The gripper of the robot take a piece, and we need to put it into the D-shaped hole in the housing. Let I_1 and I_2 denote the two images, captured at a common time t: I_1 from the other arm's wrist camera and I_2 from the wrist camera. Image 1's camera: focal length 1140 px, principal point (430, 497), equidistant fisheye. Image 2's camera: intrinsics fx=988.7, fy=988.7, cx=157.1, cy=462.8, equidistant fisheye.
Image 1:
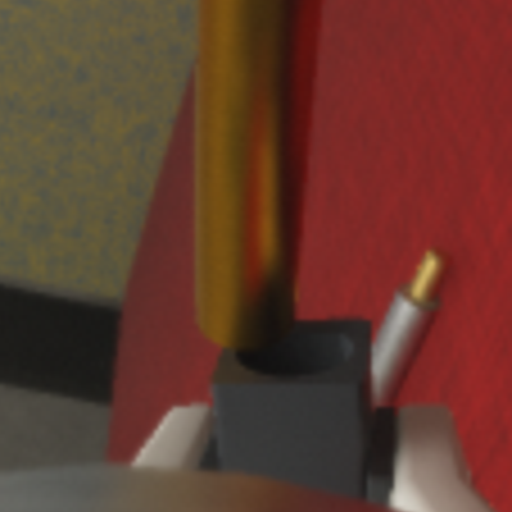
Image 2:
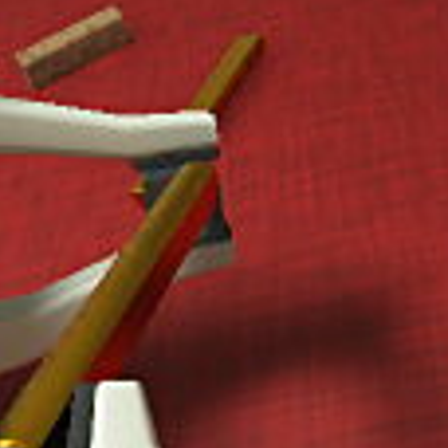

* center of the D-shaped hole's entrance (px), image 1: (294, 349)
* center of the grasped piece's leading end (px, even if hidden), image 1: (246, 317)
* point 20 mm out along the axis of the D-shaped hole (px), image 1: (283, 149)
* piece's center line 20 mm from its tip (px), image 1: (252, 153)
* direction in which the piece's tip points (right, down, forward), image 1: [-0.14, 0.61, 0.78]
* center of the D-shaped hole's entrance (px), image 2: (185, 212)
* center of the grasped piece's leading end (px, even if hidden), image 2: (201, 185)
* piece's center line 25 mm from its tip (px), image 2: (164, 241)
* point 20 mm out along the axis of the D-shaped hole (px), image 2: (190, 239)
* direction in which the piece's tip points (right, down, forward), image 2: [0.28, -0.61, 0.74]
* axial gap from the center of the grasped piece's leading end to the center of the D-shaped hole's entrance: 1.8 mm
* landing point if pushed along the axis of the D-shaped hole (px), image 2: (200, 183)
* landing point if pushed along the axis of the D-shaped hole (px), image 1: (247, 333)
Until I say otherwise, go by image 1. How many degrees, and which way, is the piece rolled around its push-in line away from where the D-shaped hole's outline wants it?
10.7° clockwise.
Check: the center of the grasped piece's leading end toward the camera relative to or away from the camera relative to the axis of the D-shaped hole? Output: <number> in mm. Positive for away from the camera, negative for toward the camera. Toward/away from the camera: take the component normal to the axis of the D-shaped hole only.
4.5
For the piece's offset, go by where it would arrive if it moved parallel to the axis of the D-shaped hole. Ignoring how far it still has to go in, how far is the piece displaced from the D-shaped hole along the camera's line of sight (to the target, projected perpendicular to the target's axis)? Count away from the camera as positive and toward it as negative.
+4.5 mm
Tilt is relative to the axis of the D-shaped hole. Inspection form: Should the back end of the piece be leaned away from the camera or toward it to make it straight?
The back end should be leaned 20.0° away from the camera.
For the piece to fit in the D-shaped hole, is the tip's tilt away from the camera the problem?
Yes
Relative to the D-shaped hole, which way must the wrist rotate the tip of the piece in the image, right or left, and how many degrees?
Right, 4.9 degrees
